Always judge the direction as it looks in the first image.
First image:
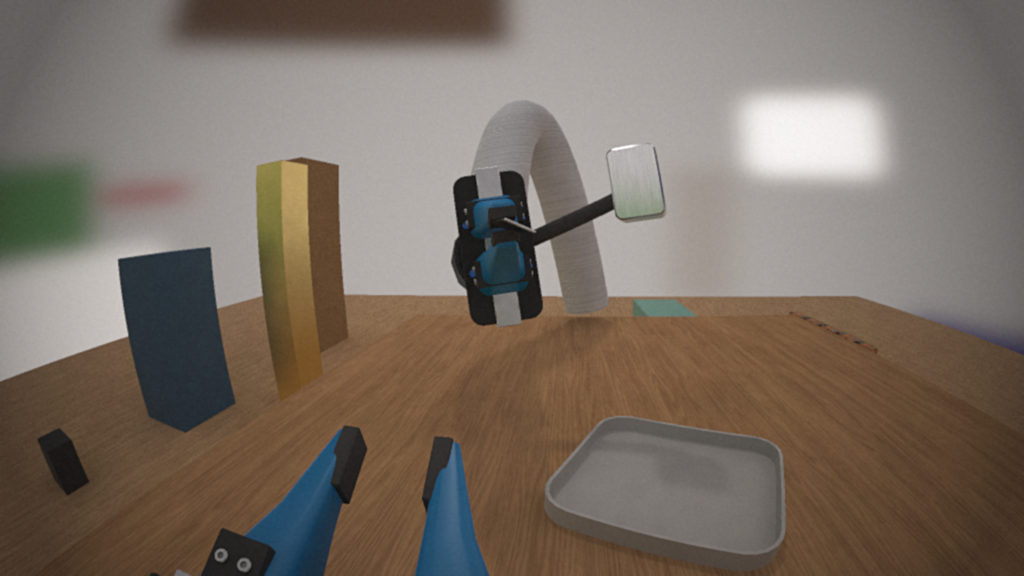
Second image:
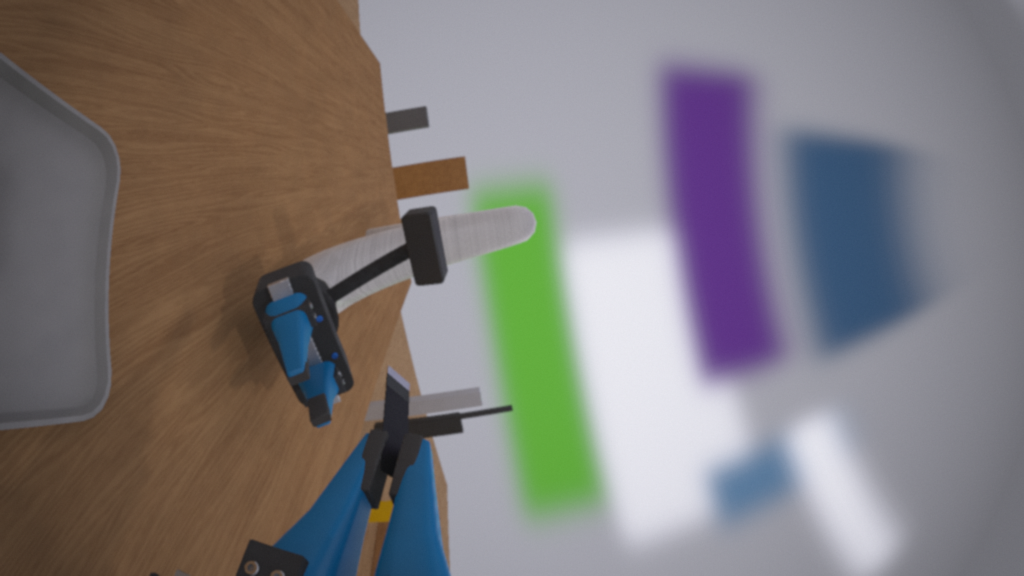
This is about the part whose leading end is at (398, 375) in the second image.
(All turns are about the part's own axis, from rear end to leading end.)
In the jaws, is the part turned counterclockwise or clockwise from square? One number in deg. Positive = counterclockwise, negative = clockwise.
-29

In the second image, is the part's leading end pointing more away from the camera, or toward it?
away

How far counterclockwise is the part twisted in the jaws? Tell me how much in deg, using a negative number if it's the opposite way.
-29
